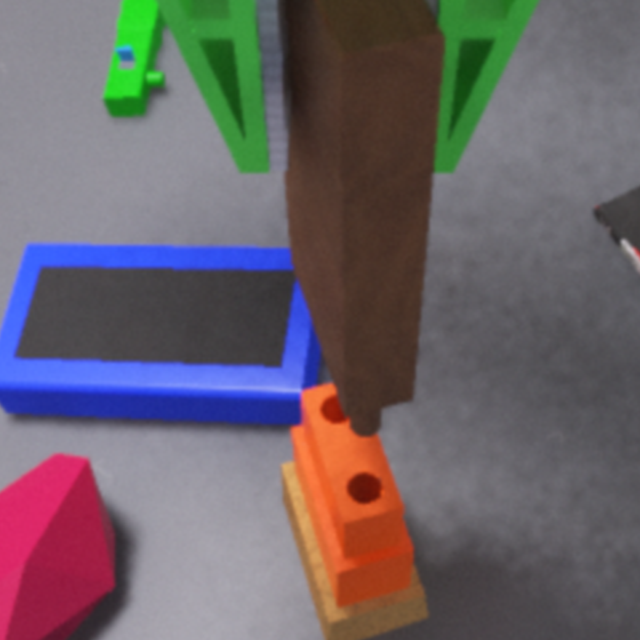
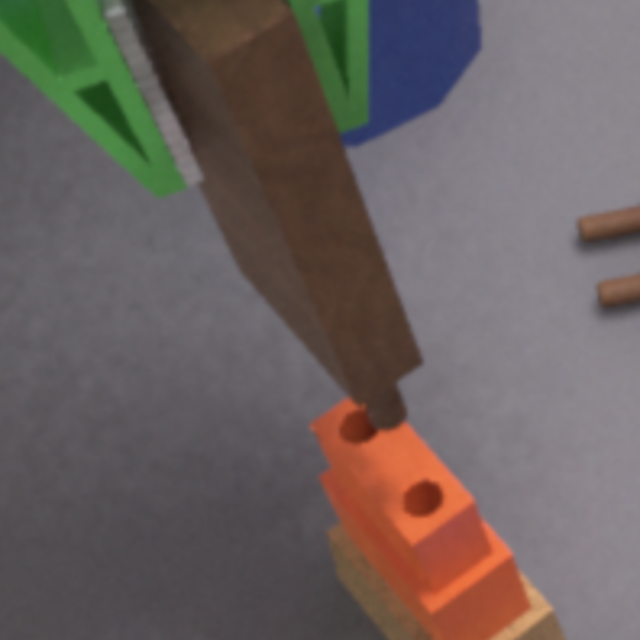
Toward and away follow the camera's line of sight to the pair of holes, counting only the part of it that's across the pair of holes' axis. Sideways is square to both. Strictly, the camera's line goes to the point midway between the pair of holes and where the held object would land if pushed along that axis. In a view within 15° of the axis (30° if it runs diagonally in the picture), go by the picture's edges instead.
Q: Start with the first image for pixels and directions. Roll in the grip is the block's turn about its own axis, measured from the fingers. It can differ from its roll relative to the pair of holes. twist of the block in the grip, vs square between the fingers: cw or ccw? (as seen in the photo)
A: ccw
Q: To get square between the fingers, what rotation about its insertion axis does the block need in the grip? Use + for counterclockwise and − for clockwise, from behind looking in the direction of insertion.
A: -17°
